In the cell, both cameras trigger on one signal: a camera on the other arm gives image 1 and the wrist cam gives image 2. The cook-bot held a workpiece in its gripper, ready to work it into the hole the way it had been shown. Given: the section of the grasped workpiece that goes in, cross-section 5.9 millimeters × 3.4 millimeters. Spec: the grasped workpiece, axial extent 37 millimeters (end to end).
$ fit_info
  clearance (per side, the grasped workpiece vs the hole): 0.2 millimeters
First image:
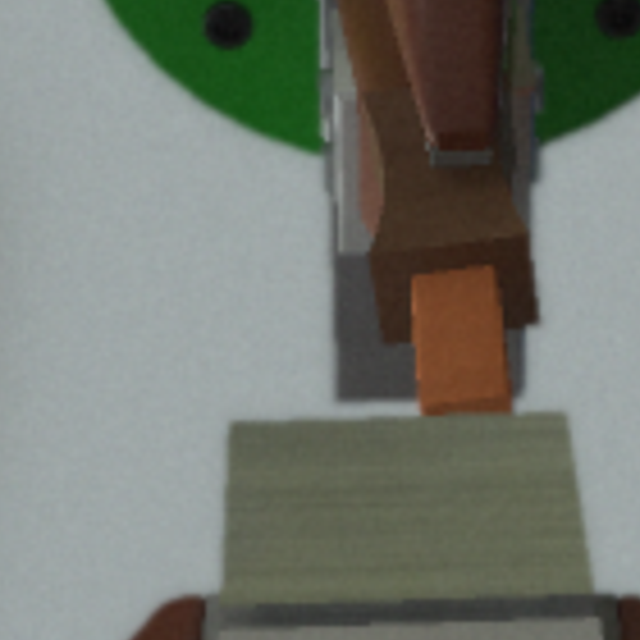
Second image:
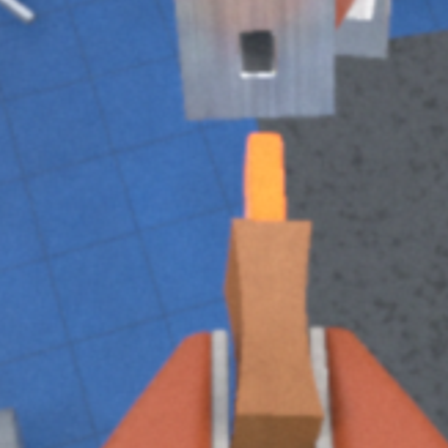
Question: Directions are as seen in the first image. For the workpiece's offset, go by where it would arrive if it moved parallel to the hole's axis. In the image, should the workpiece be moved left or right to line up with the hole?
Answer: Left
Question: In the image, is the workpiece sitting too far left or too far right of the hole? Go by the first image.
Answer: Right
